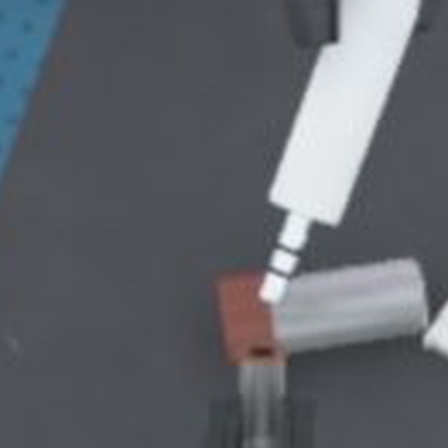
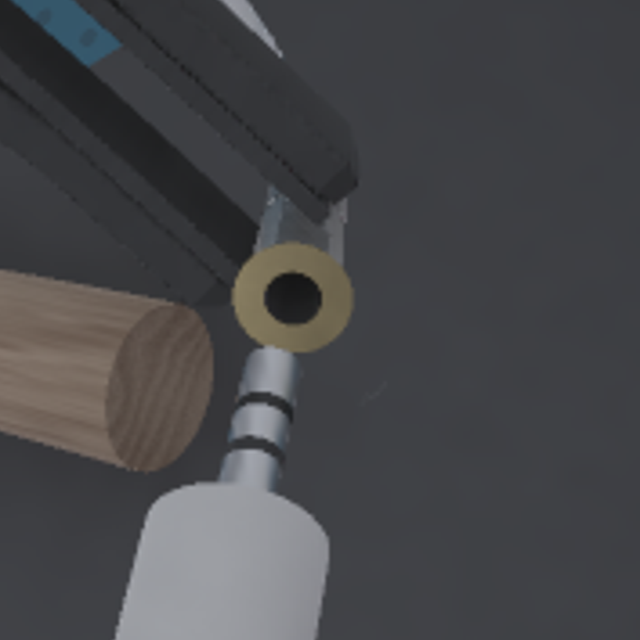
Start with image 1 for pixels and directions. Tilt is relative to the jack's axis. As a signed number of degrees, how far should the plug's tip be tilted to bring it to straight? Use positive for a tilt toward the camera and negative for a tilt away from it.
-12°
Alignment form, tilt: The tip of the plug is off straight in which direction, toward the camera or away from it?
The tip is off straight by 12° toward the camera.
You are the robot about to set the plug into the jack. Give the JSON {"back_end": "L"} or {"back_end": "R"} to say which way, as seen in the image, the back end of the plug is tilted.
{"back_end": "R"}
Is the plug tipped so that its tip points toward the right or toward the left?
Its tip points toward the left.
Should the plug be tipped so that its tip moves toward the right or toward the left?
Its tip should move toward the right.
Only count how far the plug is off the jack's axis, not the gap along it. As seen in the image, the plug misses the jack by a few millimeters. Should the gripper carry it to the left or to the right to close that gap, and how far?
To the left, 1.3 mm
